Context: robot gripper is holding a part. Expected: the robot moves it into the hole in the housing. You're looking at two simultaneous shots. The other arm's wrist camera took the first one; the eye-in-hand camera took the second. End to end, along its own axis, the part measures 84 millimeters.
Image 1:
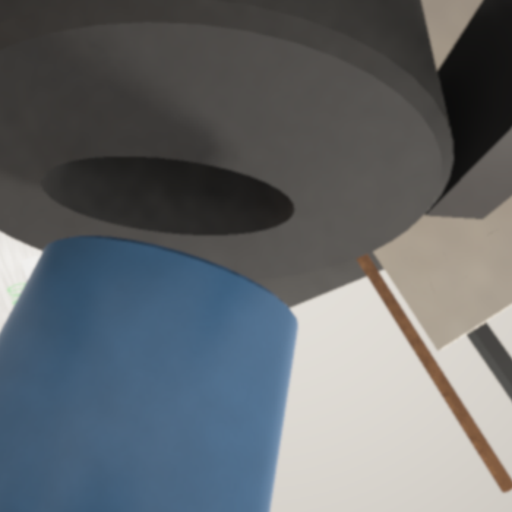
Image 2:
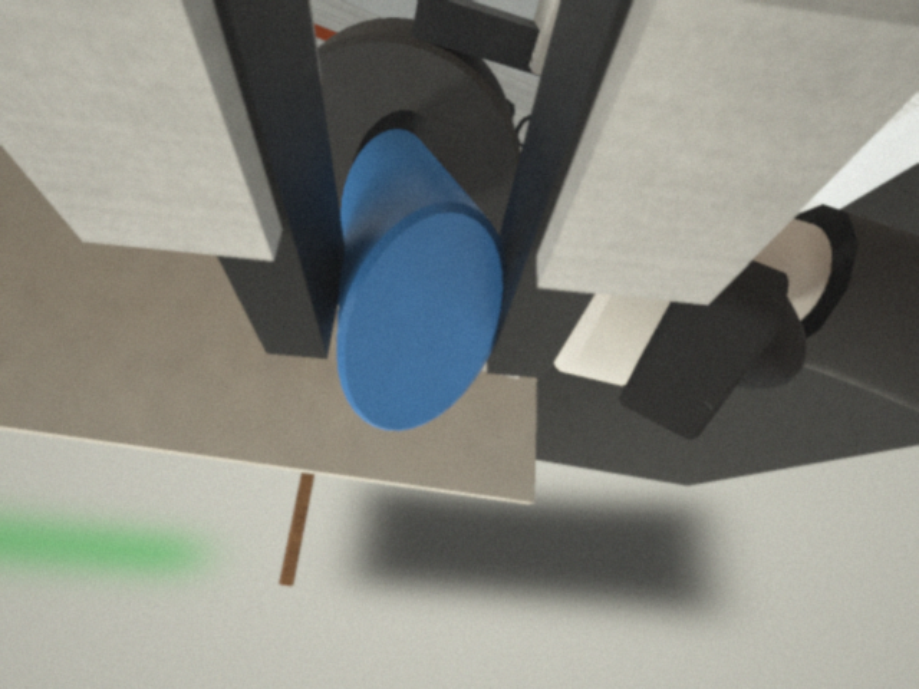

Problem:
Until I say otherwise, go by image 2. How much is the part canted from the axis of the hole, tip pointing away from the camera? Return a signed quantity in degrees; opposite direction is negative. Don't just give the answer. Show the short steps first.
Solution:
Tip at (386, 200)
50 mm back along its center line: (402, 257)
If it were straight, that would be at (359, 294)
The difference has a component of 43.3 px closer to the camera
At about 3.98 px/mm, that's 43.3 / 3.98 = 10.9 mm
Its back end leans asin(10.9 / 50) = 13° that way, so its tip points farther from the camera
So: 13
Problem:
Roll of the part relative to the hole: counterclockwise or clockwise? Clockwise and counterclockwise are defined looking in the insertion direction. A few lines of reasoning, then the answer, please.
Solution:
Across its tip, its midline runs from (348, 188) to (422, 211)
Matched to the hole, that would run from (349, 186) to (421, 212)
So it's rolled about 3° counterclockwise
So: Counterclockwise
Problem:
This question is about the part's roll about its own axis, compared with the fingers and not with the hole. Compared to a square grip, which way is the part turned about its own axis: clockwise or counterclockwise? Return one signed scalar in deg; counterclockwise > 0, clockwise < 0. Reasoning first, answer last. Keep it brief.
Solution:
Across its tip, its midline runs from (348, 188) to (422, 211)
Square in the fingers, that would run from (347, 197) to (423, 202)
So it's rolled about 13° clockwise
So: -13
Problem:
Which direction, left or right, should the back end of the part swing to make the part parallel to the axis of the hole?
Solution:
Left
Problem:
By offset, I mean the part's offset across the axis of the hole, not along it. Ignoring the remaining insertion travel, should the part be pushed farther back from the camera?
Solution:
No.
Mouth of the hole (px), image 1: (171, 201)
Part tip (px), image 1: (172, 286)
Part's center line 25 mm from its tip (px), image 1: (113, 464)
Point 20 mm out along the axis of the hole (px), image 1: (160, 321)
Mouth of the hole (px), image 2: (393, 177)
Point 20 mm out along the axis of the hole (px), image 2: (386, 204)
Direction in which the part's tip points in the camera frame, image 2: [-0.19, -0.48, 0.86]
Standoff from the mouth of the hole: 14.4 mm
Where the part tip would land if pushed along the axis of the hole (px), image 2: (391, 181)
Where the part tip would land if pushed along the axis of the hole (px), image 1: (179, 202)
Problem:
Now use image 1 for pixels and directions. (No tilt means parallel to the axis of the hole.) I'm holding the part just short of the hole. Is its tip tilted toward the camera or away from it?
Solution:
Away from the camera.
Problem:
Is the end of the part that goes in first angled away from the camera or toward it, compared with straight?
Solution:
away
